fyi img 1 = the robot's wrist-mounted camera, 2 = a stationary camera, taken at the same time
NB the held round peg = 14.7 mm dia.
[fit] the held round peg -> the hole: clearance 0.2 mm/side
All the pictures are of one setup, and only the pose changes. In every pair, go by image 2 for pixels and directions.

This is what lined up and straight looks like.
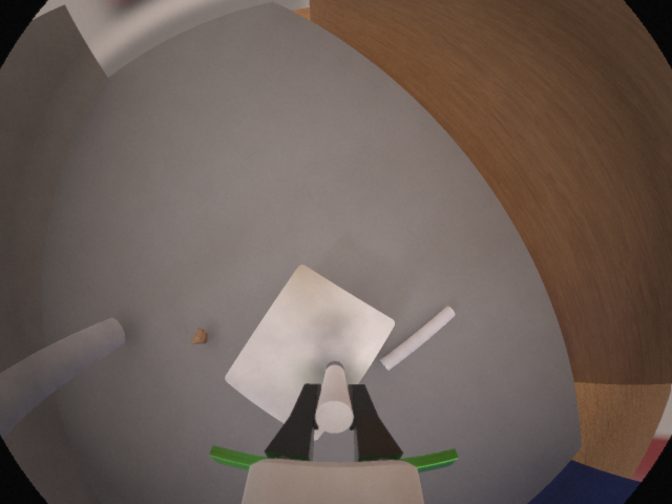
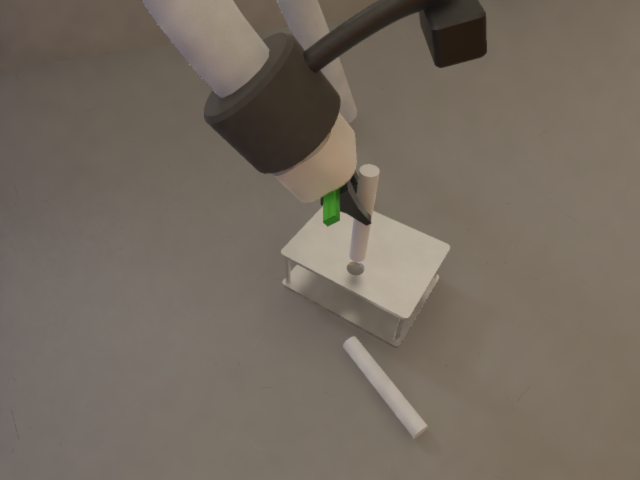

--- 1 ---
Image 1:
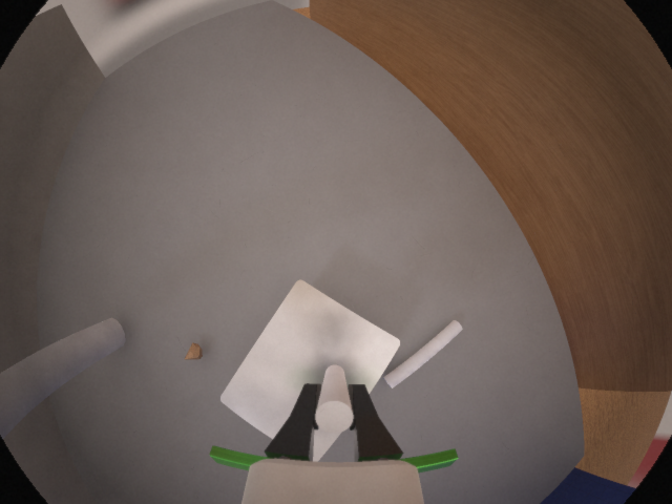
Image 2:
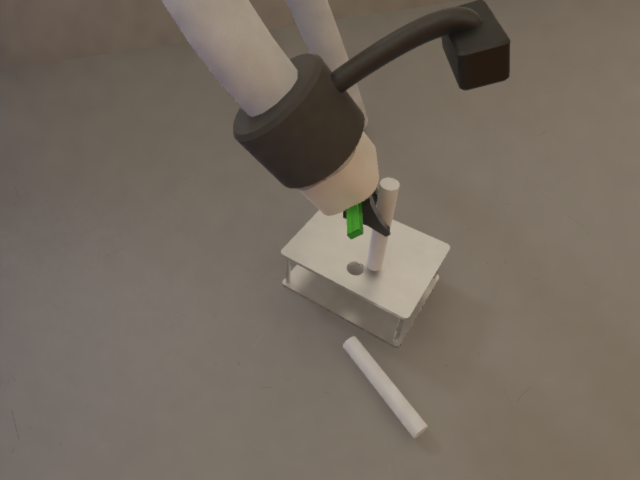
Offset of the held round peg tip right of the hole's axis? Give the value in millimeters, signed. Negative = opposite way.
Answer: 16.3
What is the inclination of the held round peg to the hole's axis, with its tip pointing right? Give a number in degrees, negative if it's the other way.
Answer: 0
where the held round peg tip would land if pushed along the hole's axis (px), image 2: (373, 267)
